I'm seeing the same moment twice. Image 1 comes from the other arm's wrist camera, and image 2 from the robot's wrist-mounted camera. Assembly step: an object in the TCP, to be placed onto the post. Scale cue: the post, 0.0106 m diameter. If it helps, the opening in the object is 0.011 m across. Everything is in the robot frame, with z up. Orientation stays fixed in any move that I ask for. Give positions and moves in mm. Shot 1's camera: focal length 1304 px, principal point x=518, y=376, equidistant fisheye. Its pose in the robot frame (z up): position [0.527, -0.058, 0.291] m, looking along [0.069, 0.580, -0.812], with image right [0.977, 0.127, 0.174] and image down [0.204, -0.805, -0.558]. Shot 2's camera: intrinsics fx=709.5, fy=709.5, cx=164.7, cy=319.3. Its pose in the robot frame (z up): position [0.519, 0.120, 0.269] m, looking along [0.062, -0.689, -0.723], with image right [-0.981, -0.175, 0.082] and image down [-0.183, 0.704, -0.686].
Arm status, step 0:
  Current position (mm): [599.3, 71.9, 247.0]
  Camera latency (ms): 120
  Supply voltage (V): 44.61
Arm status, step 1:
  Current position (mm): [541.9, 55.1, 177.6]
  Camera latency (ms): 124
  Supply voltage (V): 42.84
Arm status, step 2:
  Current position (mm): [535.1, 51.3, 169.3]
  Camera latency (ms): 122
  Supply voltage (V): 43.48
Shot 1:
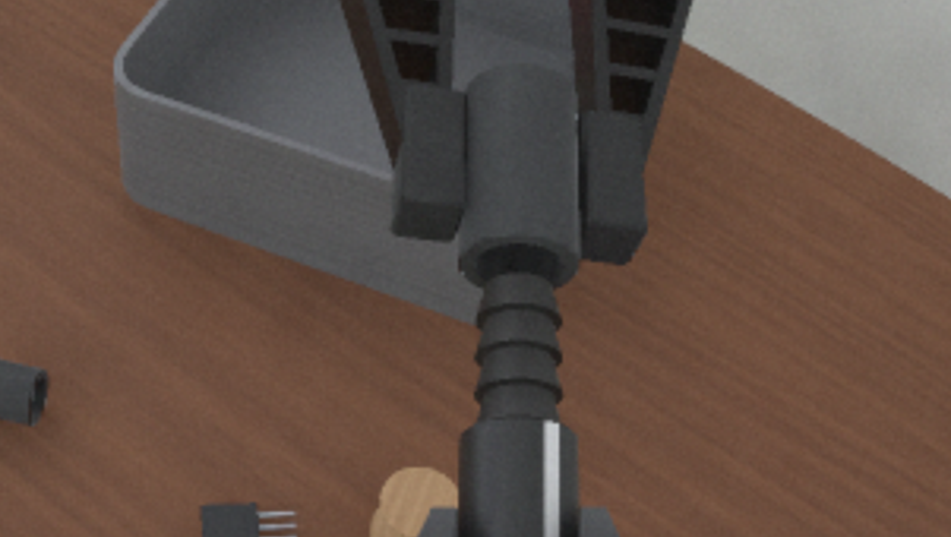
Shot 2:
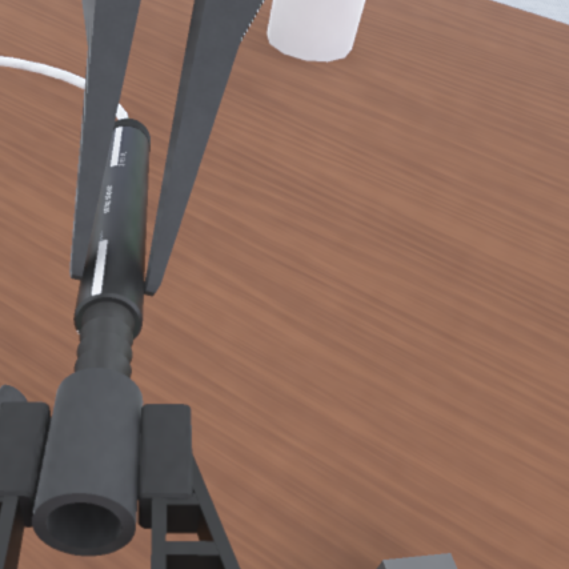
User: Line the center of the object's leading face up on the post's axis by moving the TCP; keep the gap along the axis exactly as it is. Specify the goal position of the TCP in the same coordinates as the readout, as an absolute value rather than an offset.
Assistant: [535.1, 51.3, 169.3]
